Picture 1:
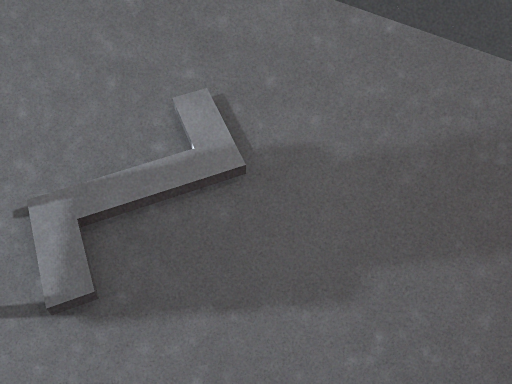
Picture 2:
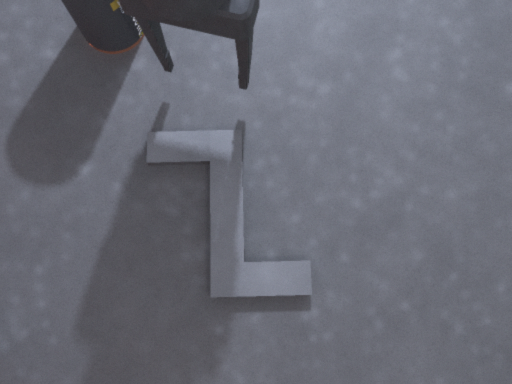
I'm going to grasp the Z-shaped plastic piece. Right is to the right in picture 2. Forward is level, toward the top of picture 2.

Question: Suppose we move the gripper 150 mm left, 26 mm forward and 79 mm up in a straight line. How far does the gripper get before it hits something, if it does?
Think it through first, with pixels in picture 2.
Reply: Path of the gripper's tip: (206, 76) to (7, 3)
Height above the table: 27 mm to 106 mm
Nothing is in the way.
Answer: All the way
